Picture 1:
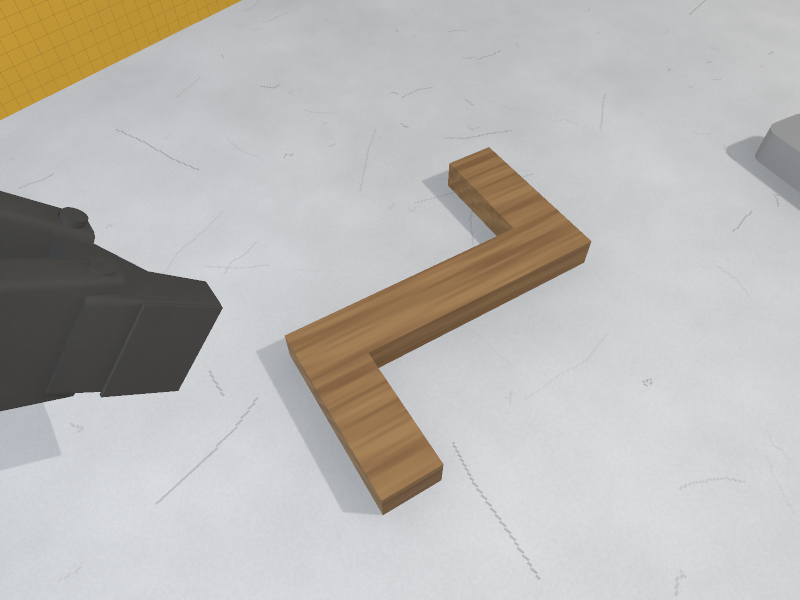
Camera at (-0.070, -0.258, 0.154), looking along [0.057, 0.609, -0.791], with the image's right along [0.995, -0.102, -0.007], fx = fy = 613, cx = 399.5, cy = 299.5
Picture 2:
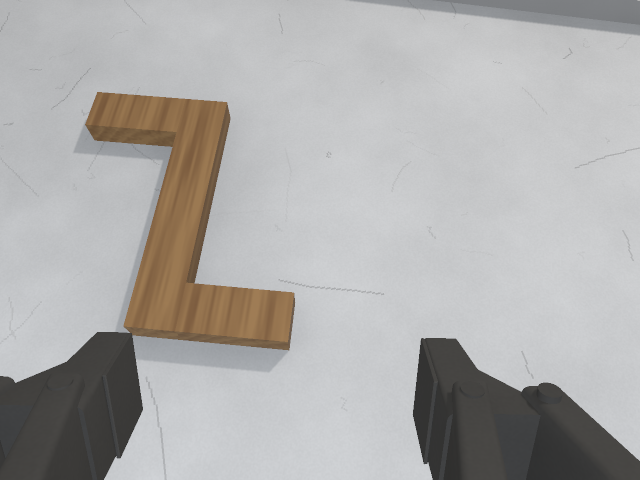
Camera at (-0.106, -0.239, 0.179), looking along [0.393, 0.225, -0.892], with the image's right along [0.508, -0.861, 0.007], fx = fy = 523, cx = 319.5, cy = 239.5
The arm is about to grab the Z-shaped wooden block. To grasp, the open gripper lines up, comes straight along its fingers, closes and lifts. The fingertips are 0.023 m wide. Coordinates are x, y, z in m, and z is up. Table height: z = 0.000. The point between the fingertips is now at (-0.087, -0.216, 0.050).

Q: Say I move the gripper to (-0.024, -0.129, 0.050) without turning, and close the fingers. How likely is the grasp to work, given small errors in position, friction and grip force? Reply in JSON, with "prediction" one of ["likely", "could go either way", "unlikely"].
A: {"prediction": "unlikely"}
